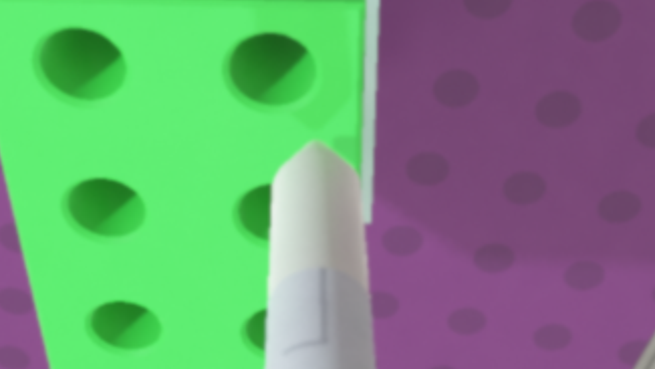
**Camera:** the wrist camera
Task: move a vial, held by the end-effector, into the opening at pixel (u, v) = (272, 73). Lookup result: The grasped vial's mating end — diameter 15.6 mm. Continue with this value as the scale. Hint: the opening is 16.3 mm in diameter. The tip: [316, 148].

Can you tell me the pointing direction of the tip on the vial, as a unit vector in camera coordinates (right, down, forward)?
[-0.01, -0.55, 0.83]
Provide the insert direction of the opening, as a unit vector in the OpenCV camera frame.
[0.05, -0.65, 0.76]
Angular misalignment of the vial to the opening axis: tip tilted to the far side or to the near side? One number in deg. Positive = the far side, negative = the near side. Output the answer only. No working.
7
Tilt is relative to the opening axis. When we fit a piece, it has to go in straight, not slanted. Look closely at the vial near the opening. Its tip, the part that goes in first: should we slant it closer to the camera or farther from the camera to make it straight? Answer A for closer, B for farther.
A
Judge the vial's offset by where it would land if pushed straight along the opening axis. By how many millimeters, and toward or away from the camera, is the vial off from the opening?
12.4 mm away from the camera.
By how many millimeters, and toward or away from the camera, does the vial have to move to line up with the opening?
12.4 mm toward the camera.
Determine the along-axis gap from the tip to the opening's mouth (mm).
4.9 mm
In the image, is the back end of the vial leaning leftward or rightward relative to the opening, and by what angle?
Rightward, 3°
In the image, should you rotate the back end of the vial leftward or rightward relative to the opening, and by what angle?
Leftward, 3°
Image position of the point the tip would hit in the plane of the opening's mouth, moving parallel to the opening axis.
[317, 133]
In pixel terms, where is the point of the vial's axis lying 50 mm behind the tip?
[319, 319]
